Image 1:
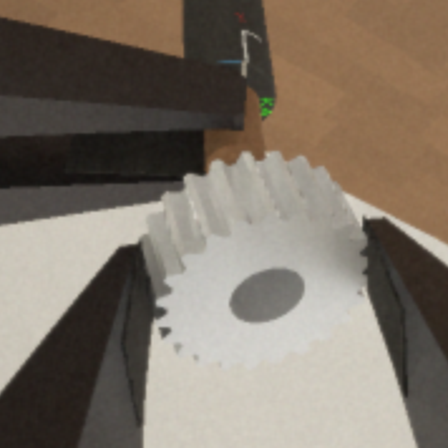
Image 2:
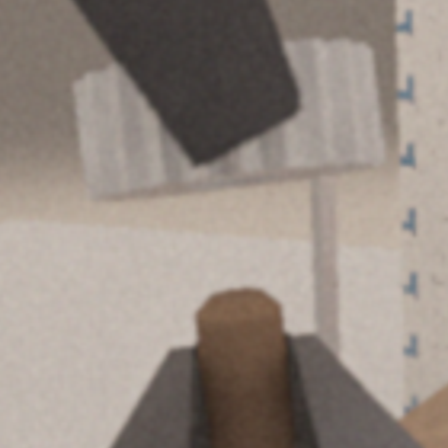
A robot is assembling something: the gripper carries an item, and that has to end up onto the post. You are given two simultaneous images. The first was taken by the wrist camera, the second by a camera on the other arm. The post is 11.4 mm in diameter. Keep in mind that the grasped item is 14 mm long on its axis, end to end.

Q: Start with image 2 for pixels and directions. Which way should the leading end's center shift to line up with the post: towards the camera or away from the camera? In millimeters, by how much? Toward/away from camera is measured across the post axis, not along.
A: 0.2 mm towards
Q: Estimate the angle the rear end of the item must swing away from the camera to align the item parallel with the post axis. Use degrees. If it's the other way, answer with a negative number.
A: -12
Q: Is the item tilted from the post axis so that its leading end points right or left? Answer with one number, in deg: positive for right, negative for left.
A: 1
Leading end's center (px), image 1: (243, 236)
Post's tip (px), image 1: (237, 175)
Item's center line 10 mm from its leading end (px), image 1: (259, 277)
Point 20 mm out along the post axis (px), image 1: (244, 254)
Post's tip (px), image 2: (236, 294)
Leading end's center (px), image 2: (236, 182)
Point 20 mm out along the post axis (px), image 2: (220, 137)
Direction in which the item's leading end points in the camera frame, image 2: [0.12, 0.99, 0.10]
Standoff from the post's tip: 14.2 mm
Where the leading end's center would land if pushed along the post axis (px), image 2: (247, 292)
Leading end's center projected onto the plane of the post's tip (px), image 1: (238, 181)
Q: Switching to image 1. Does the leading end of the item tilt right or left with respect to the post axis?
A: Left
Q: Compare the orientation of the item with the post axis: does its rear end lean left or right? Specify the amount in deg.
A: 12° right
